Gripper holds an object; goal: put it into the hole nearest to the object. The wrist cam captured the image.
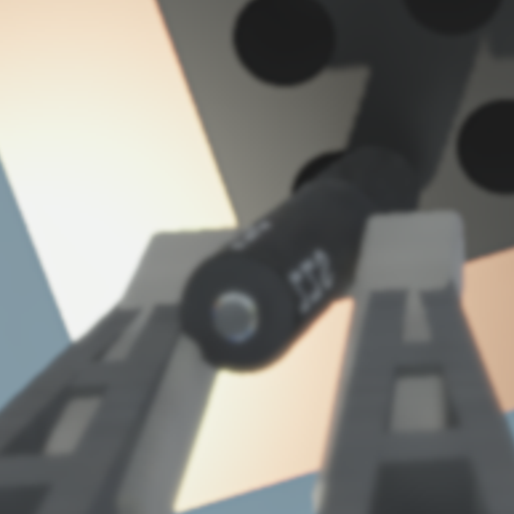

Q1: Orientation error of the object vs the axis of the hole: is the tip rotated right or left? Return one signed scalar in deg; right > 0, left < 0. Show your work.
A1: Tip at (374, 193)
30 mm back along its center line: (291, 267)
If it were straight, that would be at (344, 320)
The difference has a component of 65.4 px left
At about 11.06 px/mm, that's 65.4 / 11.06 = 5.9 mm
Its rear end leans asin(5.9 / 30) = 11° that way, so its tip points right
Final answer: 11
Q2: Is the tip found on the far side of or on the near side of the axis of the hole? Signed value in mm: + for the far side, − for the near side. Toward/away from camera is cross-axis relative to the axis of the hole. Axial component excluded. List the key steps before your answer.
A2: Tip at (374, 193), hole at (340, 198)
Gap along the axis ≈ 3.3 mm
Pushed straight in, it lands at (377, 181)
Its miss has a component of 24.8 px to the near side
Scale that way ≈ 8.49 px/mm
Offset = 24.8 / 8.49 = 2.9 mm
Final answer: -2.9
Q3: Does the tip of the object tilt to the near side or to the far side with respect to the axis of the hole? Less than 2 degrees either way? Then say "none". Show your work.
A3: Tip at (374, 193)
30 mm back along its center line: (291, 267)
If it were straight, that would be at (344, 320)
The difference has a component of 35.3 px to the near side
At about 10.39 px/mm, that's 35.3 / 10.39 = 3.4 mm
Its rear end leans asin(3.4 / 30) = 7° that way, so its tip points to the far side
Final answer: far side
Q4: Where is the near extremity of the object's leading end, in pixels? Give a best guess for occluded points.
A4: (387, 149)
